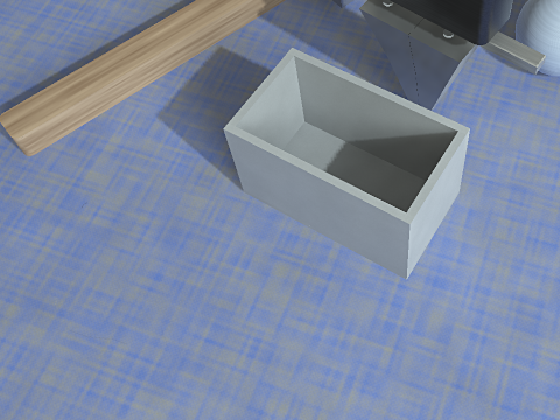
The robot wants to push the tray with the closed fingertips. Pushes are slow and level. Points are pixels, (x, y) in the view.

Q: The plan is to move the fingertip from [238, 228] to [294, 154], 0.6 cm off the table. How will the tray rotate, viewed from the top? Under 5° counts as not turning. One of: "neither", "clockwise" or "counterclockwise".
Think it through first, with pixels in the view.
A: In the view, it goes mostly up.
The center of mass is at [349, 167]. Projected to the push's height, it's at [350, 186].
The push's line passes left of the center of mass.
Pushing up, left of the center of mass, turns it clockwise.
Answer: clockwise
